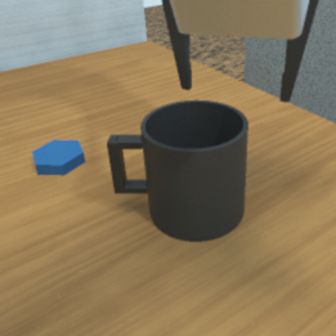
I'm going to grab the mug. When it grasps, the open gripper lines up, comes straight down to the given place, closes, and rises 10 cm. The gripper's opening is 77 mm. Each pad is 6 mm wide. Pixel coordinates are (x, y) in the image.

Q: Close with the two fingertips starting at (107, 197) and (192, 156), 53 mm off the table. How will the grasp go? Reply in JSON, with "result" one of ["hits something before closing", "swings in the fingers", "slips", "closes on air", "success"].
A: {"result": "success"}
